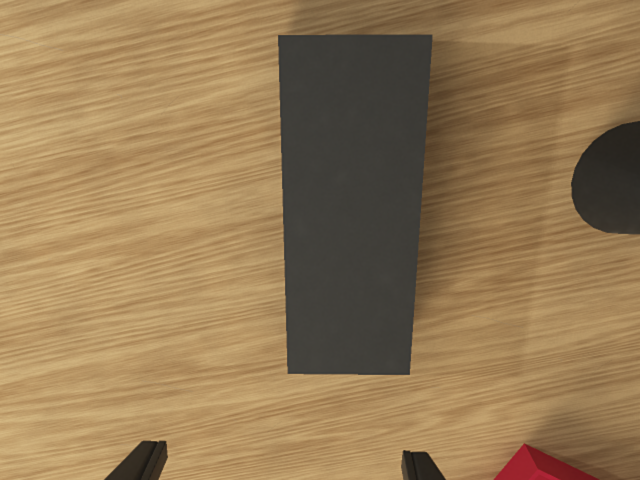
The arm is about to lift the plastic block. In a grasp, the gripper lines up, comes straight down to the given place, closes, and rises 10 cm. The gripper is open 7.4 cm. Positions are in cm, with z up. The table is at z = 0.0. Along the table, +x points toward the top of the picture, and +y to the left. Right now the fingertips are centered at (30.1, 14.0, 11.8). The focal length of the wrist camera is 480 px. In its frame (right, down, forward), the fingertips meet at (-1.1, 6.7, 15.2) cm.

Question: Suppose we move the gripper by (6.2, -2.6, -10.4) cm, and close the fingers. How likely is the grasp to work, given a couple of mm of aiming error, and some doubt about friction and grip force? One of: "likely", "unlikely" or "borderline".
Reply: likely

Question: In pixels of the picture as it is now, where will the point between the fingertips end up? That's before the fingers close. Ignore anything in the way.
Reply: (354, 187)

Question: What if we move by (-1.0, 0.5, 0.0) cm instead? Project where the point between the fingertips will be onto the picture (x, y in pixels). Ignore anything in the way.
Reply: (269, 478)

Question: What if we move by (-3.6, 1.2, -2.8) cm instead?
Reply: (263, 473)
